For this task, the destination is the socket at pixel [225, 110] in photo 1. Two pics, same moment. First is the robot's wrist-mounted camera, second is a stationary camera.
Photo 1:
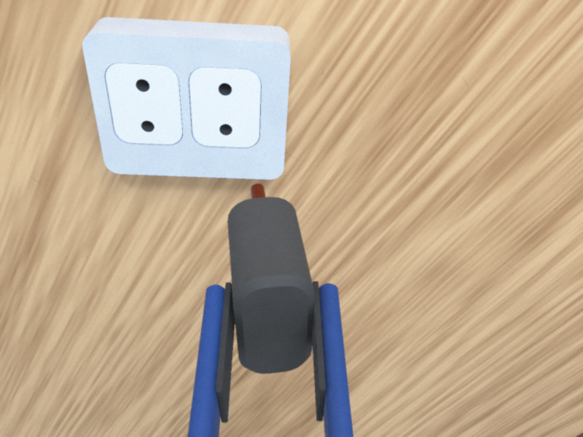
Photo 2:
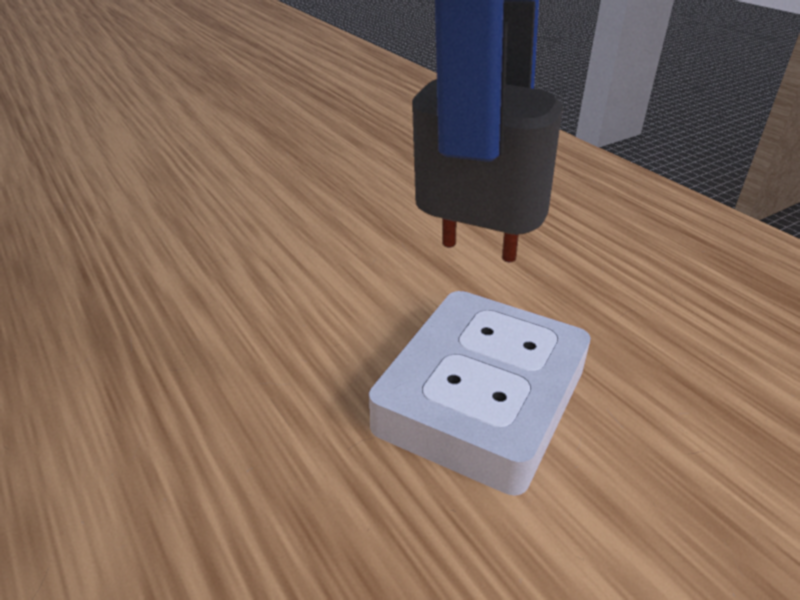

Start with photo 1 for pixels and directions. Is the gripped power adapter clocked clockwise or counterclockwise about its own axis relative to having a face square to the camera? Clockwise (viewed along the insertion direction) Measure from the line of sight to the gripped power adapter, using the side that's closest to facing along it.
clockwise

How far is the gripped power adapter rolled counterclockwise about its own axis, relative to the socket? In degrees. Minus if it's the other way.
3
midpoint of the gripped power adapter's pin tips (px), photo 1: [258, 212]
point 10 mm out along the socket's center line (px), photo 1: [223, 121]
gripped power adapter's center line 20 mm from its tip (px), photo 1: [264, 254]
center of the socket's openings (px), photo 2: [476, 387]
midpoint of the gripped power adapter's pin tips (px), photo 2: [478, 251]
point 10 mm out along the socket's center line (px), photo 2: [478, 368]
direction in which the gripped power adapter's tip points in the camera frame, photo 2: [0.06, 0.73, 0.68]
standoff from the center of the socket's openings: 71.4 mm
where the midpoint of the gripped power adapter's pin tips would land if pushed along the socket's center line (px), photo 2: [461, 415]
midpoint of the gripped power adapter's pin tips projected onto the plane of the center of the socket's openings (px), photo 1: [262, 109]

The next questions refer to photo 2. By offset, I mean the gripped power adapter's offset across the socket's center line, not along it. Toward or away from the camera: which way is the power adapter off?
Toward the camera

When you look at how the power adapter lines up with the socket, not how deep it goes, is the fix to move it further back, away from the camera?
Yes

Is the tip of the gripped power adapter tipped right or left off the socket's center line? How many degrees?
2 degrees right
